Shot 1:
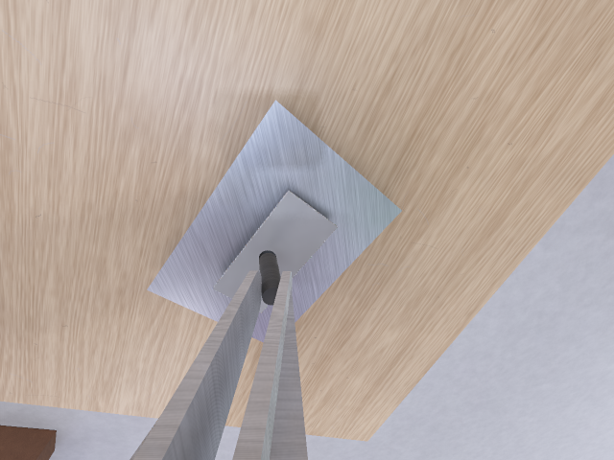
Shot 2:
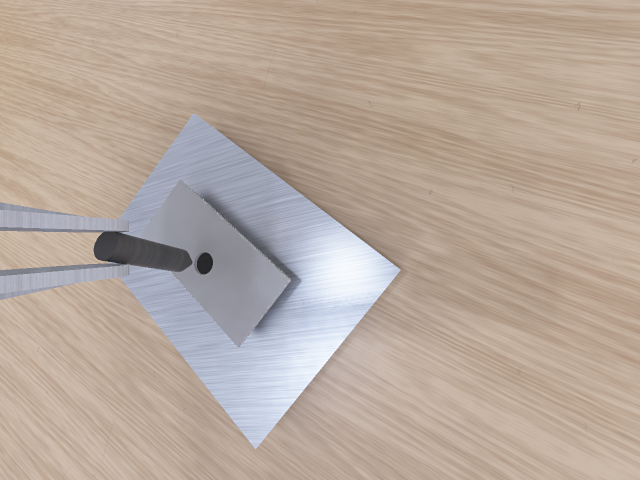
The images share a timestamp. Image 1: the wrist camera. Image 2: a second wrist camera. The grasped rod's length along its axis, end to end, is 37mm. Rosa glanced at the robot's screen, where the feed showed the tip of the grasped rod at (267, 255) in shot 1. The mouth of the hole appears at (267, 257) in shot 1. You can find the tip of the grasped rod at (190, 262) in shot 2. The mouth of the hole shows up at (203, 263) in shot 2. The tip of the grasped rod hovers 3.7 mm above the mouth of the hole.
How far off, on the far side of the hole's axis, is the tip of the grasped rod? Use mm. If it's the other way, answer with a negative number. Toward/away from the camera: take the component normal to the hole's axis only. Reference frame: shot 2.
4
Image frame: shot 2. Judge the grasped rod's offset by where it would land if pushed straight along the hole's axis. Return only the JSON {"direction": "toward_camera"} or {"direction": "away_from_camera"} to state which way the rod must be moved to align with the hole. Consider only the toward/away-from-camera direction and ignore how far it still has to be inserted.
{"direction": "toward_camera"}
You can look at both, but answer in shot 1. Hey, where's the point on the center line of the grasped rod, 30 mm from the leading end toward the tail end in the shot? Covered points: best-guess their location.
(271, 286)
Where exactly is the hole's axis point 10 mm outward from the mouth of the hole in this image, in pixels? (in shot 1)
(267, 266)
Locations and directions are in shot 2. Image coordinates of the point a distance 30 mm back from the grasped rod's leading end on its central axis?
(126, 249)
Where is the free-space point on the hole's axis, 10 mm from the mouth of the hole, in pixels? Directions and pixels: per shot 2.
(187, 262)
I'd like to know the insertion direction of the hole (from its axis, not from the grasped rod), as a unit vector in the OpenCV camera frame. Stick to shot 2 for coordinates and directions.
[0.28, 0.13, 0.95]
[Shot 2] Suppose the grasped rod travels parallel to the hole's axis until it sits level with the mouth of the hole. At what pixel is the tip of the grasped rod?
(196, 263)
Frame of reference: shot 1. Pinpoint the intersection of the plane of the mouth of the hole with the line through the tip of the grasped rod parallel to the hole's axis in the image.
(267, 251)
